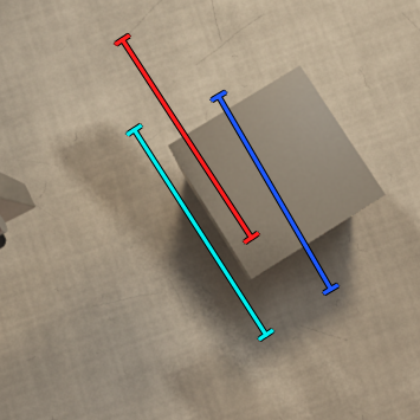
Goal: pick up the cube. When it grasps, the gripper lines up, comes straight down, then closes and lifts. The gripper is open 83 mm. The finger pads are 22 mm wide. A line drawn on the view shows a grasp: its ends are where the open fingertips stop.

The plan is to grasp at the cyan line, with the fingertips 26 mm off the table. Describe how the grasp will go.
It's held firmly, and lifts cleanly.
